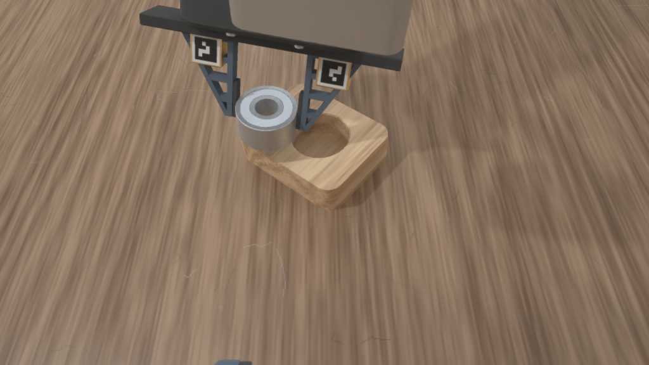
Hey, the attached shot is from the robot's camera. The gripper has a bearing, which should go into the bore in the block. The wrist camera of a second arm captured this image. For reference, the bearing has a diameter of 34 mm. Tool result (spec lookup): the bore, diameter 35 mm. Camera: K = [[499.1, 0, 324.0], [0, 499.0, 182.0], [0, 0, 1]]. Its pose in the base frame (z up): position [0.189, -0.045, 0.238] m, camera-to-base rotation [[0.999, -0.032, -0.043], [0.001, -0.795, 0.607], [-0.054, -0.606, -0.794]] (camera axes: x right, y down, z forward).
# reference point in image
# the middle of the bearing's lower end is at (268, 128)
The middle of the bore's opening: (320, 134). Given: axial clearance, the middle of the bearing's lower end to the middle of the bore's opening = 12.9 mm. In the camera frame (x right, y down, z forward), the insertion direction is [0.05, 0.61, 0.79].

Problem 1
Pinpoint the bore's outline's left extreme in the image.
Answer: (291, 138)
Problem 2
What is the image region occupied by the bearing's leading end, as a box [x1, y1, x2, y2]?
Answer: [238, 106, 297, 150]
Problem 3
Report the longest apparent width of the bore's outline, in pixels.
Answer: 59 px
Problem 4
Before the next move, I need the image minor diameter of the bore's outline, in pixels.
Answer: 43 px
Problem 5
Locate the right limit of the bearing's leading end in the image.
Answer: (297, 125)
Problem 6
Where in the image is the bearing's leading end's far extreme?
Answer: (265, 106)
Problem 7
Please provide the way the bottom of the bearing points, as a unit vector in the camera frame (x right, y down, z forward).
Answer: [-0.04, 0.59, 0.81]
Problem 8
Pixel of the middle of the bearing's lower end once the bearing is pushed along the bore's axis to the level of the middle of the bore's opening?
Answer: (271, 143)
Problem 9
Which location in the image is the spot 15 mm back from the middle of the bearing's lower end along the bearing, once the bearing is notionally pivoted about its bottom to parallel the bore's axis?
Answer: (264, 108)
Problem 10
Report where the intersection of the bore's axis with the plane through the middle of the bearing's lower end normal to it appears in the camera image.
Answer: (318, 119)
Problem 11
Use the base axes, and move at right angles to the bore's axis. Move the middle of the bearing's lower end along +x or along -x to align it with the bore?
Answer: +x
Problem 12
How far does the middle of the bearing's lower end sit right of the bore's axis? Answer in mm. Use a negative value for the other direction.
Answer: -29.4
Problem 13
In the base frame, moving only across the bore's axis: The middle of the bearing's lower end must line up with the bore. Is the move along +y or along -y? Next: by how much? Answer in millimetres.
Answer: +y, 5.2 mm
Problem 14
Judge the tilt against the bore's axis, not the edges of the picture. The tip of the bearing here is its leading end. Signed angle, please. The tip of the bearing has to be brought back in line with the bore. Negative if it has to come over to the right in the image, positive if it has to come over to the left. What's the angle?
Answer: -5°
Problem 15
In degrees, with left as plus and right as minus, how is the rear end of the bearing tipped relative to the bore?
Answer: -5°
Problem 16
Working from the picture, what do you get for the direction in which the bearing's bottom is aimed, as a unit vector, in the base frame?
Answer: [-0.10, 0.02, -0.99]
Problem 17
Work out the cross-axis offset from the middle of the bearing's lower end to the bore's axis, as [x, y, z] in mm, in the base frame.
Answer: [28.9, 5.2, 0.0]
